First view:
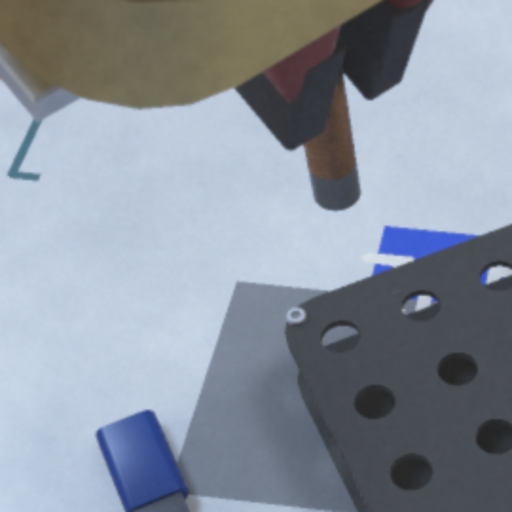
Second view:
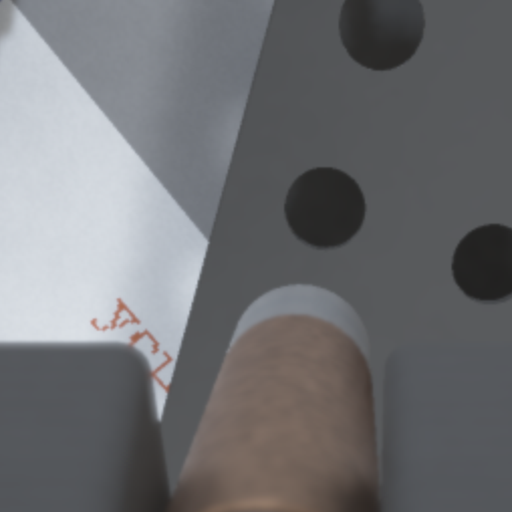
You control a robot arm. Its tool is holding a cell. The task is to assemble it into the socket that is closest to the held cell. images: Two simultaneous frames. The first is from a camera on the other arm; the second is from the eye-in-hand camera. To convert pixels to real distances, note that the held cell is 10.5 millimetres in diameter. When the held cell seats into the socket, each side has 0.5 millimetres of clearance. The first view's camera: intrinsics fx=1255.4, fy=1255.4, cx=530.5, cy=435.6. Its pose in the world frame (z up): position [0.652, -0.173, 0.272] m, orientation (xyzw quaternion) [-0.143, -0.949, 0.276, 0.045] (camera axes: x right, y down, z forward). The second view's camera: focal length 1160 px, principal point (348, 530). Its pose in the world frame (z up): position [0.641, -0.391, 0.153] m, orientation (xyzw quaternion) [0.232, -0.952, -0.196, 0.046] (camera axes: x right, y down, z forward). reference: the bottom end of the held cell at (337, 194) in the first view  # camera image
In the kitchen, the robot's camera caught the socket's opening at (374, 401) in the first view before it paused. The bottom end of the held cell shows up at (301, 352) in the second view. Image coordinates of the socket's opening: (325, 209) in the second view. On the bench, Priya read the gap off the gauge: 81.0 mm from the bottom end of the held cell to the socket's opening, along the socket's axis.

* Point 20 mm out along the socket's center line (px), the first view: (367, 358)
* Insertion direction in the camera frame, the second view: [0.00, -0.39, 0.92]
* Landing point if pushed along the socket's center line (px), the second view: (325, 206)
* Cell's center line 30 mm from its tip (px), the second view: (279, 497)
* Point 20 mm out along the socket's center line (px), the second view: (321, 231)
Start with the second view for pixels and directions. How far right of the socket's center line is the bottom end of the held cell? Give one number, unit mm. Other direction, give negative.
0.0
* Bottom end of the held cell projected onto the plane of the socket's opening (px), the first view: (373, 400)
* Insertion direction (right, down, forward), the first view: [-0.01, 0.54, 0.84]
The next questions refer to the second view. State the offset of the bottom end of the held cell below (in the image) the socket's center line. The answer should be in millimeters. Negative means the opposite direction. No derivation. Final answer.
-0.4
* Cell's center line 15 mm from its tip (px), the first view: (328, 144)
